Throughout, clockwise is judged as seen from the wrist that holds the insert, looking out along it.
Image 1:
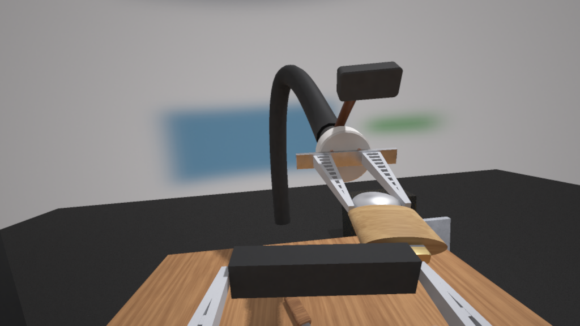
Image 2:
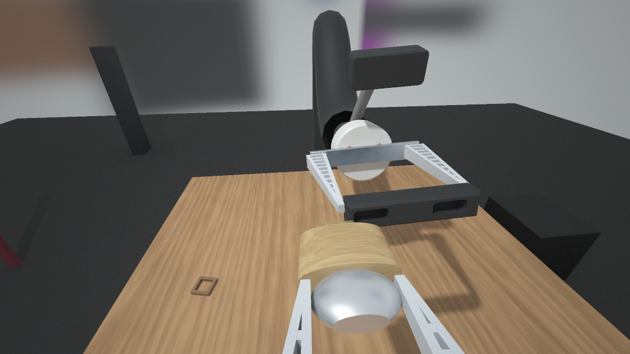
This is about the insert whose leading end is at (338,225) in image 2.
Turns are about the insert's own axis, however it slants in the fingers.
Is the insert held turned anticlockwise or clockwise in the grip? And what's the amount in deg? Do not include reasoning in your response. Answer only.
4 deg anticlockwise
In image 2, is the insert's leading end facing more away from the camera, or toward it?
Away
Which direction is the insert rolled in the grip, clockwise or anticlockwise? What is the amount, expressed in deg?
4 deg anticlockwise
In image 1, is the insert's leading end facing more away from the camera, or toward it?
Toward
